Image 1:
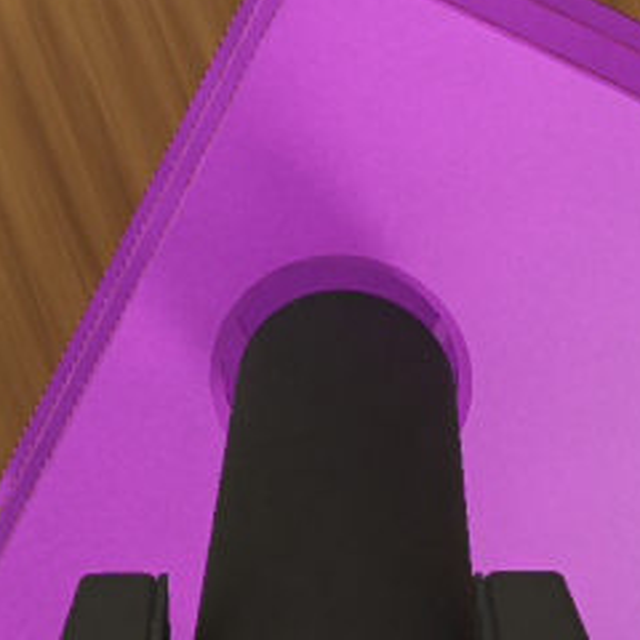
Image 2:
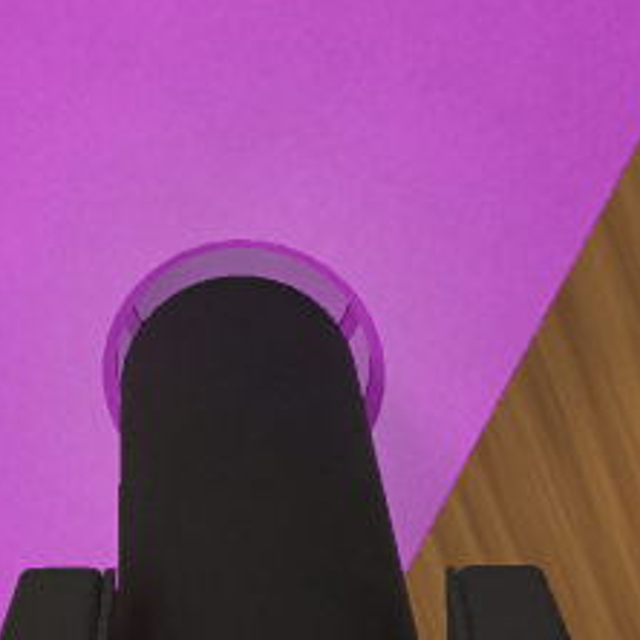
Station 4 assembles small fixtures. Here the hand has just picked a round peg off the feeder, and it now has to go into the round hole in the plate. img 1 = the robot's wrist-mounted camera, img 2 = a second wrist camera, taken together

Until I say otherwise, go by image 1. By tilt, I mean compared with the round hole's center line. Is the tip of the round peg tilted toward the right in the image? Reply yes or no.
yes
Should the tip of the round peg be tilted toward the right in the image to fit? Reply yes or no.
no
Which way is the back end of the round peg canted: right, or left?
It's canted left.
